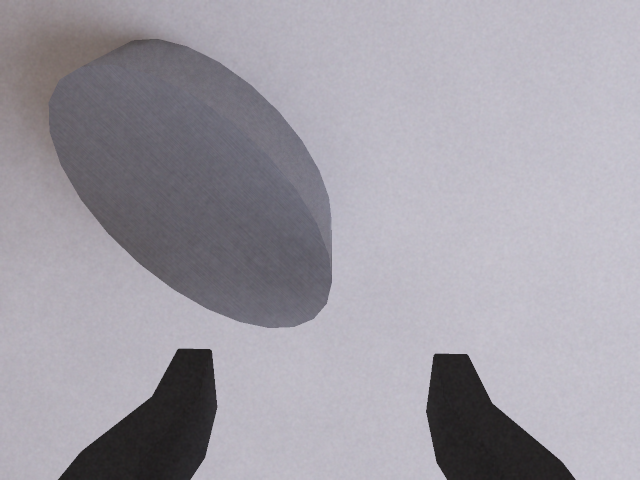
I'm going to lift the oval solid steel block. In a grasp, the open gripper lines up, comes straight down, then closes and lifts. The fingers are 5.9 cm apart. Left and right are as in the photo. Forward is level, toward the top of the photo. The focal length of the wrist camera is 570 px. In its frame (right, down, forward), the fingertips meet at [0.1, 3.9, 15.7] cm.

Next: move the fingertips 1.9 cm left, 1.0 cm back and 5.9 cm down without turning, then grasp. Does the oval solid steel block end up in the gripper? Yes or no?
No

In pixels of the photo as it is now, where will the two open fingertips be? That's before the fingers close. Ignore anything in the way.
[195, 293] and [353, 296]

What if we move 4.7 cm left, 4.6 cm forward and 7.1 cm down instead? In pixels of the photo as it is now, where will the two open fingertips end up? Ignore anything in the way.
[106, 136] and [274, 139]

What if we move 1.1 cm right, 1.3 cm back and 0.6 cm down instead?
[259, 401] and [460, 405]

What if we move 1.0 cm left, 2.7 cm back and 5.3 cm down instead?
[220, 338] and [375, 341]
